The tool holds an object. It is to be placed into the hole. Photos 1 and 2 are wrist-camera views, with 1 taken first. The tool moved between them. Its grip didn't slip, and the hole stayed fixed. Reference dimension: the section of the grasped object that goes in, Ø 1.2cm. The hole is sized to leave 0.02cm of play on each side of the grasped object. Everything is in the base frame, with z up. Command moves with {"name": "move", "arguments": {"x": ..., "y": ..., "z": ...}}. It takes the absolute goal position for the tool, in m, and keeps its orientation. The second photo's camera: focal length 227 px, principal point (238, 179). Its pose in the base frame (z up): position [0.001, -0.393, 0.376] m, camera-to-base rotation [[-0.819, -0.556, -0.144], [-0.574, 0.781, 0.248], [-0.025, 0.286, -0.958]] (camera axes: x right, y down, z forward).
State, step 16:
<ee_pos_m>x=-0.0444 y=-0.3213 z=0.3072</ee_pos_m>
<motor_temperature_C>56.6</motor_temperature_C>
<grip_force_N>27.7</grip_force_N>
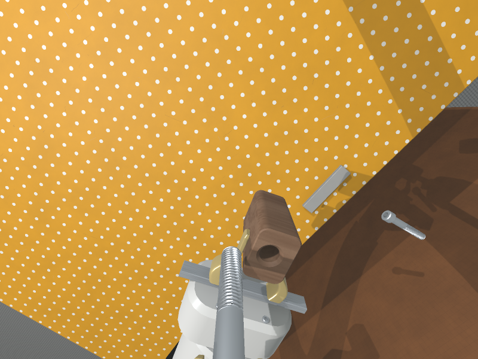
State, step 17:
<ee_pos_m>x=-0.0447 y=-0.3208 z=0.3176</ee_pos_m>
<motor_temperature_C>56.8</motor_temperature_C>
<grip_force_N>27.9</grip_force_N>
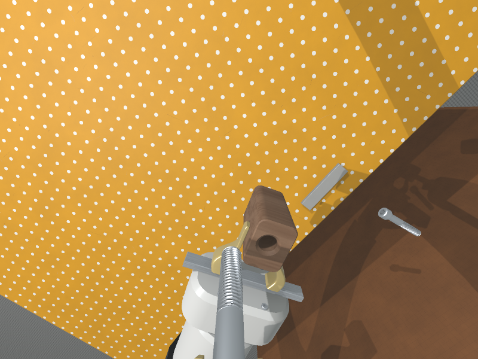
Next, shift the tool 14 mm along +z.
{"name": "move", "arguments": {"x": -0.0447, "y": -0.3208, "z": 0.3316}}
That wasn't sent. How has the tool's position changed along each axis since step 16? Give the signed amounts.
x=-0.0003 y=0.0005 z=0.0104
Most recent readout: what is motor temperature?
56.8 C
